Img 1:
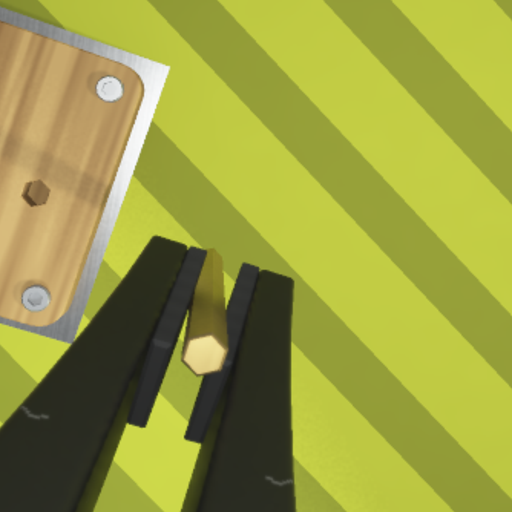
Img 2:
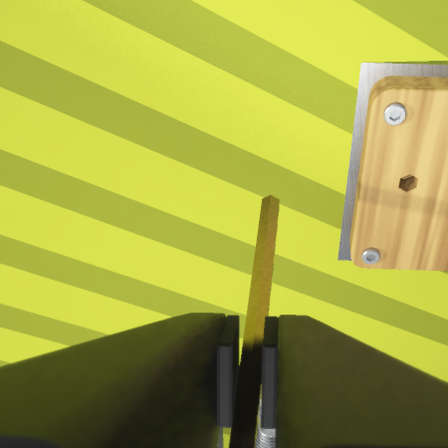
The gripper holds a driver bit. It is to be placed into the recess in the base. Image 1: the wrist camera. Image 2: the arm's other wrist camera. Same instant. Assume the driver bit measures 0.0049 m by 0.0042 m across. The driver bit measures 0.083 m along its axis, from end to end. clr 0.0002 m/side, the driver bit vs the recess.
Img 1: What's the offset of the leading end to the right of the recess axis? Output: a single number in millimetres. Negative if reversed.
33

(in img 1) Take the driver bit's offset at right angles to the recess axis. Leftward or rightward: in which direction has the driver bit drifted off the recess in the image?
Rightward

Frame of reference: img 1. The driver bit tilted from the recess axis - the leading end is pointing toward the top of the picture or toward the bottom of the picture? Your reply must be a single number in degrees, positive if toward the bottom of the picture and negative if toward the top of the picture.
-1

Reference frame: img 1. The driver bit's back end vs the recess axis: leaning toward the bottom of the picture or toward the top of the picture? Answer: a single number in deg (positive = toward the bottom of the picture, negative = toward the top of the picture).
1

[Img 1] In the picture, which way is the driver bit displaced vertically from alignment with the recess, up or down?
Down

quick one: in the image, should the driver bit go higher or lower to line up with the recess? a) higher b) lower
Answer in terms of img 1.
a

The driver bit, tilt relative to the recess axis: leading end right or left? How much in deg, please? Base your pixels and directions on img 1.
2° left

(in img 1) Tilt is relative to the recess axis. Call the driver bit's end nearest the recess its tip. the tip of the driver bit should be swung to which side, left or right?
right

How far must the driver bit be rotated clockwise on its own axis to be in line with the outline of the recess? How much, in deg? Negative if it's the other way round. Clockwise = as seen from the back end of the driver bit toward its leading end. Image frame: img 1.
0

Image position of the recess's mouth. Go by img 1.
(35,193)

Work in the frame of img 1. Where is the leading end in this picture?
(209,260)

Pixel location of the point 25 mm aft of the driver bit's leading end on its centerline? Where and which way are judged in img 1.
(208,278)

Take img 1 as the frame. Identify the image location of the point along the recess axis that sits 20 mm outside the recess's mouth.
(10,197)

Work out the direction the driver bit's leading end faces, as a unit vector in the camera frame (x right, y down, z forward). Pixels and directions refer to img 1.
[-0.23, -0.05, 0.97]

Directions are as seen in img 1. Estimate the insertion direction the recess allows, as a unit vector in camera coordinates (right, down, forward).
[-0.20, -0.04, 0.98]

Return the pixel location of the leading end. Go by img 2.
(270,202)

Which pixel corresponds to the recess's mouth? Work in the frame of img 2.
(408,183)

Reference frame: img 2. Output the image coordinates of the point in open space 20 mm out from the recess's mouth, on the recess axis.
(418,231)

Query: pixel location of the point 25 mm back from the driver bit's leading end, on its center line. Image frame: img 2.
(262,269)

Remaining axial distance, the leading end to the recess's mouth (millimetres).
11 mm

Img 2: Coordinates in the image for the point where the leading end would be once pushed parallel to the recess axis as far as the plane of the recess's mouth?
(272,176)

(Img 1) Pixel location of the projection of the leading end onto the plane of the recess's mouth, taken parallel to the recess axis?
(211,253)
